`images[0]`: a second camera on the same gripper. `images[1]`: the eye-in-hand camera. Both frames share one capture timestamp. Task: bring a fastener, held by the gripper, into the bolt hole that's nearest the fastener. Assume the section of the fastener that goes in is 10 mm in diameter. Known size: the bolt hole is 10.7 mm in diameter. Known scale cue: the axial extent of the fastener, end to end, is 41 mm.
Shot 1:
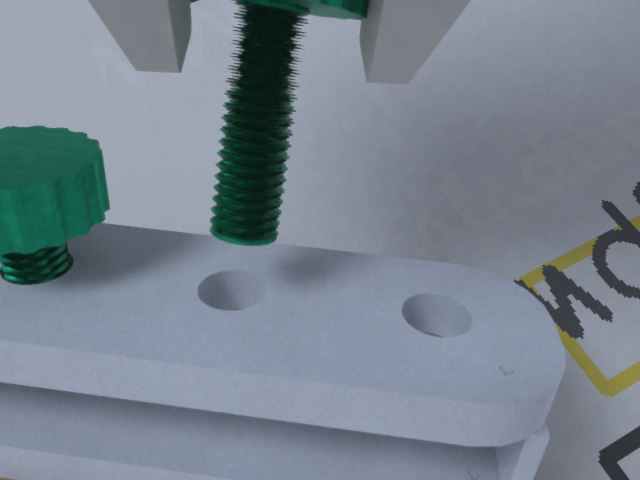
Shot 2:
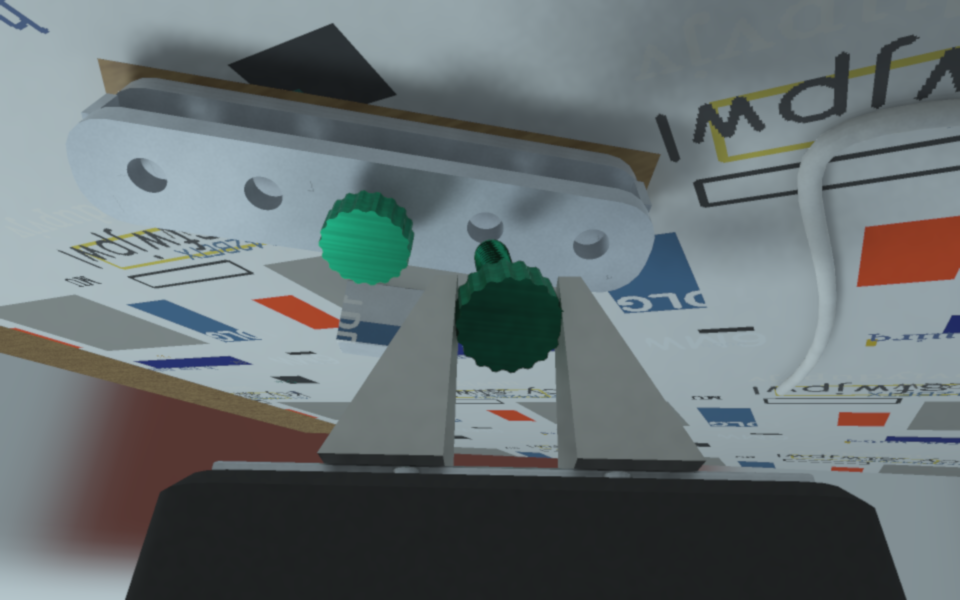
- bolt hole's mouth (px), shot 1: (232, 289)
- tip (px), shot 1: (243, 235)
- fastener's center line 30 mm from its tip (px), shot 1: (271, 12)
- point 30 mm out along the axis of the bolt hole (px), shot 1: (228, 99)
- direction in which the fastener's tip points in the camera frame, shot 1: [-0.16, 0.94, 0.30]
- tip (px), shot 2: (491, 255)
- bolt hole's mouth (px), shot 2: (485, 228)
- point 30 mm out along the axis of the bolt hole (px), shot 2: (483, 293)
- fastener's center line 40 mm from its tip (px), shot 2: (510, 325)
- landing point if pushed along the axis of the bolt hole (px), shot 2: (491, 233)
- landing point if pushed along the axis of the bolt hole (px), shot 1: (243, 296)
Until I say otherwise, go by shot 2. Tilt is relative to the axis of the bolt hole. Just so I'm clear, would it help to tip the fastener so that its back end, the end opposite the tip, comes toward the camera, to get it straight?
No
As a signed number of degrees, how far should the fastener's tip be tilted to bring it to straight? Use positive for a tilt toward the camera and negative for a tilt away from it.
+13°
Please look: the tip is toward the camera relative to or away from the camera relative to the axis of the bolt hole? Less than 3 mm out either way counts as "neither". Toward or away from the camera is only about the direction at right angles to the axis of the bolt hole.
neither
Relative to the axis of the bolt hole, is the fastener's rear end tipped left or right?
right
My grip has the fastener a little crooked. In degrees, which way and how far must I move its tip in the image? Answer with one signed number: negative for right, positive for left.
-6°
